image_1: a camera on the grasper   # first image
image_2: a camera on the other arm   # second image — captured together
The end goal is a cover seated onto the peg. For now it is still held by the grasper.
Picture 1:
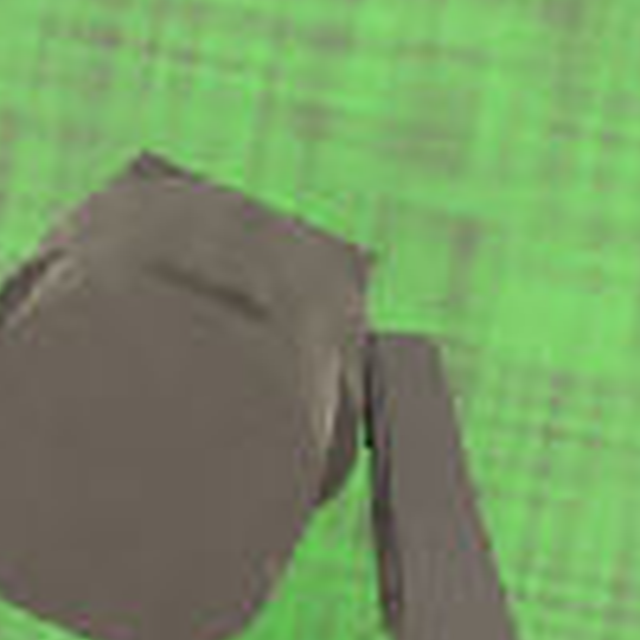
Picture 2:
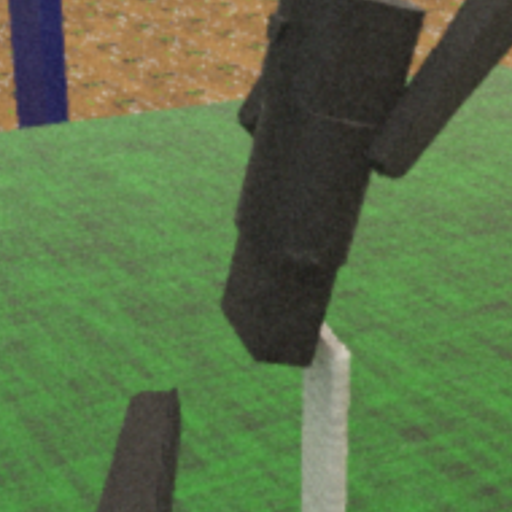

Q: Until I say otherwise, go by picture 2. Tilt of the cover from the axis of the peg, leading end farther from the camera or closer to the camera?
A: Closer

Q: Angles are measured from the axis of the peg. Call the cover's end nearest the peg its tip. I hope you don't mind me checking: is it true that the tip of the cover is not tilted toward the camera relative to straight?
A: No

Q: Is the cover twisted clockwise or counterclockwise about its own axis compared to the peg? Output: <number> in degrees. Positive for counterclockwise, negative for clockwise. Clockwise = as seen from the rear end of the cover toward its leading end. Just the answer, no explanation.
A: -1

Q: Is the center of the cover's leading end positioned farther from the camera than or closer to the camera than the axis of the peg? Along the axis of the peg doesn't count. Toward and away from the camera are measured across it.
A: Closer

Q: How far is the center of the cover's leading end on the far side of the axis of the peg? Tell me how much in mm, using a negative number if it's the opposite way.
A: -4.7

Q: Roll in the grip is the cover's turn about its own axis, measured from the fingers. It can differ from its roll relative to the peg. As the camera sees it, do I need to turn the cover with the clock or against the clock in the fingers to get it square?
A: against

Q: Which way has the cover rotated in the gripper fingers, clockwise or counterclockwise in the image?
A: Clockwise

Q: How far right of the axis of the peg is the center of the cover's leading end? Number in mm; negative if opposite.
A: -10.1

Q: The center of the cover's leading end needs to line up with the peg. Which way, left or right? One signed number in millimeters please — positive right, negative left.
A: 10.1
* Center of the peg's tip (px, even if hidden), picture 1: (198, 378)
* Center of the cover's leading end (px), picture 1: (235, 251)
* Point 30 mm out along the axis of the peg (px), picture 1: (181, 401)
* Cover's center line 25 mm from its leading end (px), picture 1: (196, 332)
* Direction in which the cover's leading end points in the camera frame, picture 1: [0.14, -0.20, 0.97]
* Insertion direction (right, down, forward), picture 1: [0.05, 0.04, 1.00]
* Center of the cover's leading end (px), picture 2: (263, 337)
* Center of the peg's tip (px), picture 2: (326, 333)
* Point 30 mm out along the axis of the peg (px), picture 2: (329, 158)
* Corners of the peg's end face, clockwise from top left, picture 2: (307, 318), (317, 316), (345, 350), (335, 351)
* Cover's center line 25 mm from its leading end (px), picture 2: (302, 189)
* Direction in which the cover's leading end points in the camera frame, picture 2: [-0.26, 0.92, 0.29]
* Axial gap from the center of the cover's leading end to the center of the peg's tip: 1.5 mm
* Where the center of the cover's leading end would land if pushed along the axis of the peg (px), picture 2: (263, 346)
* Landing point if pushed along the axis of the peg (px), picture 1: (235, 251)

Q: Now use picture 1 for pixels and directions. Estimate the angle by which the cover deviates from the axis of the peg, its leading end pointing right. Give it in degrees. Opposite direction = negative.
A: 5
